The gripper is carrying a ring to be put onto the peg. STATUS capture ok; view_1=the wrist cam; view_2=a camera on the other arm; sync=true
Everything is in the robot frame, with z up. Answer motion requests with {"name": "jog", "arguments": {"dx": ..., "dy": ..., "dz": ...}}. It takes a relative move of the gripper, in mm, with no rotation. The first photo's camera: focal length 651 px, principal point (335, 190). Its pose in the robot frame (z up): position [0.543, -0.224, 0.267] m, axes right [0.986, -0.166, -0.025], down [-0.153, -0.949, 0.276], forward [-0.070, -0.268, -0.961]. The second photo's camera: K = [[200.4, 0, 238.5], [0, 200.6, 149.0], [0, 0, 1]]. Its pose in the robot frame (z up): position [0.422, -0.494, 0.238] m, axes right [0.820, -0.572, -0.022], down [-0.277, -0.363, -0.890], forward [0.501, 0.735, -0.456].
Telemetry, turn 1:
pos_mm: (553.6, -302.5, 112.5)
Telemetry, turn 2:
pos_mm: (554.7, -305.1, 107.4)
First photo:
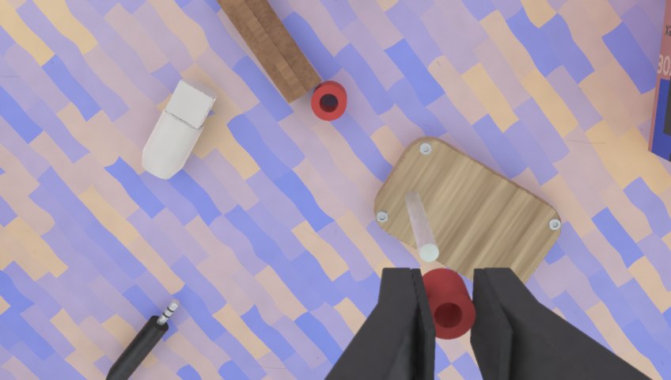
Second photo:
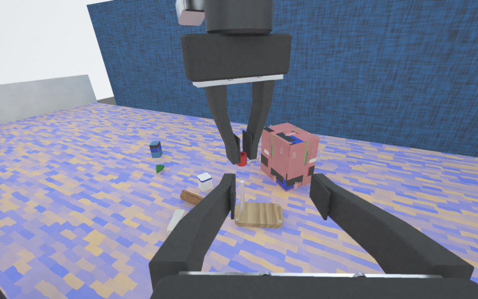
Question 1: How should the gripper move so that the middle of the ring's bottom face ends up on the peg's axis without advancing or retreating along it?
{"name": "jog", "arguments": {"dx": 0.0, "dy": 0.0, "dz": 0.0}}
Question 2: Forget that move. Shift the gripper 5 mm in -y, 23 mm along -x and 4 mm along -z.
{"name": "jog", "arguments": {"dx": -23.0, "dy": -5.0, "dz": -4.0}}
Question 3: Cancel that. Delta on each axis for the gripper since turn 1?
(1.1, -2.6, -5.1)
